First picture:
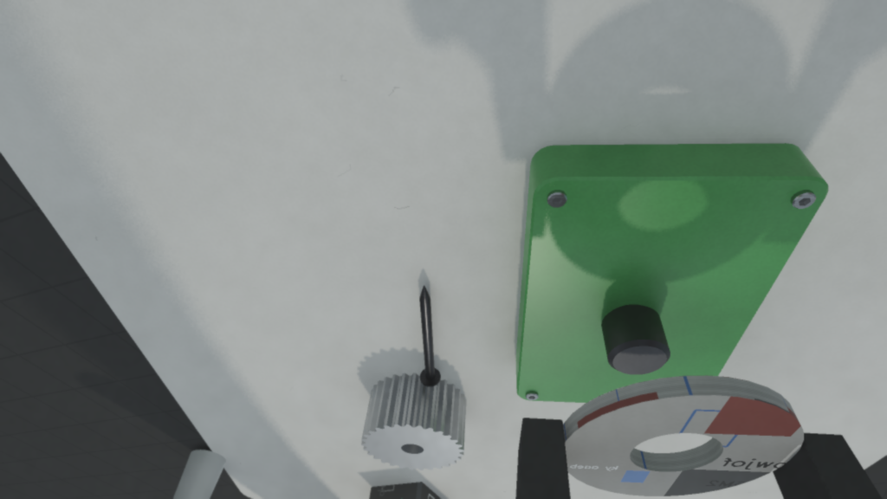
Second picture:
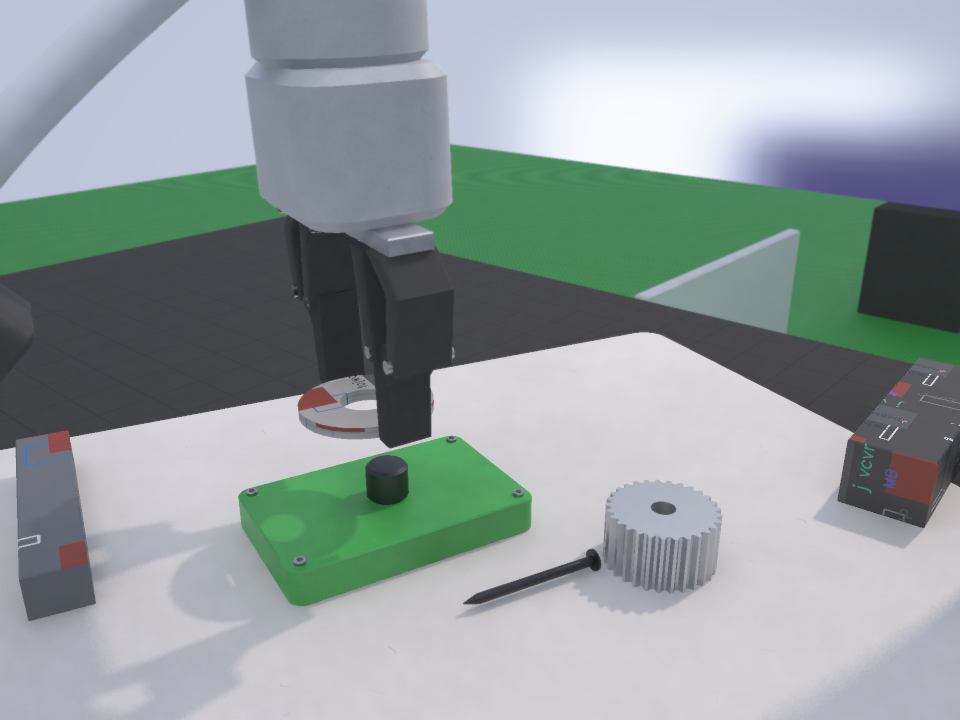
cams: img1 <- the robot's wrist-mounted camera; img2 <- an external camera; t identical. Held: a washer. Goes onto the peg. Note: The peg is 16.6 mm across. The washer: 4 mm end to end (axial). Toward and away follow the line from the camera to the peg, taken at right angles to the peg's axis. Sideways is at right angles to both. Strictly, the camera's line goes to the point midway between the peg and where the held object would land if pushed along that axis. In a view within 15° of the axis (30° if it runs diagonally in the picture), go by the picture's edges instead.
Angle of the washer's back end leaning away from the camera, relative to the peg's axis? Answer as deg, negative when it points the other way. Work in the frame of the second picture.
1
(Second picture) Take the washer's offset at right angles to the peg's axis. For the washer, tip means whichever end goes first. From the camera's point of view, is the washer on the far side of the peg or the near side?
The near side
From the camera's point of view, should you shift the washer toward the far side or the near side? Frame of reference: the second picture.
The far side
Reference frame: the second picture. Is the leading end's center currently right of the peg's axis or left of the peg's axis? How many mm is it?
left, 6.4 mm
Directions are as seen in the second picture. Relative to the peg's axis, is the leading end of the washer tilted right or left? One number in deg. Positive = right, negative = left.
1
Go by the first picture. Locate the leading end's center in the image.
(670, 434)
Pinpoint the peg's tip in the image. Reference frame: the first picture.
(639, 360)
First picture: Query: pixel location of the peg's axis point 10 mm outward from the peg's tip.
(647, 393)
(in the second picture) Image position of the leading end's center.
(367, 410)
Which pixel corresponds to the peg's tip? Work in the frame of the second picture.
(386, 463)
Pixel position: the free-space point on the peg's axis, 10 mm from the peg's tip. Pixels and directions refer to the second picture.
(385, 440)
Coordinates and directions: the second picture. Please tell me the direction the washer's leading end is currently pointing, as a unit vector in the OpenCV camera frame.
[0.02, 0.93, 0.35]
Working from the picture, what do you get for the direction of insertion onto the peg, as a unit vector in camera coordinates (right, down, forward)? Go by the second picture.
[0.00, 0.93, 0.37]
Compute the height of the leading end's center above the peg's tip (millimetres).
24.2 mm
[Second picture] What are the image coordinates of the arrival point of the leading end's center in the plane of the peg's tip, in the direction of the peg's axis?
(370, 467)
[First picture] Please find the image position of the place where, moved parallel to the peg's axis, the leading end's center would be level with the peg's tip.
(647, 346)
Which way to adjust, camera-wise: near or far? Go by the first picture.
Far.
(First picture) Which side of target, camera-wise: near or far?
Near.
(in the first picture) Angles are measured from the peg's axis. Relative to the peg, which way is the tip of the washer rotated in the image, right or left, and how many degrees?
Left, 2 degrees
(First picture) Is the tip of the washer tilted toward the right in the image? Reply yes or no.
no
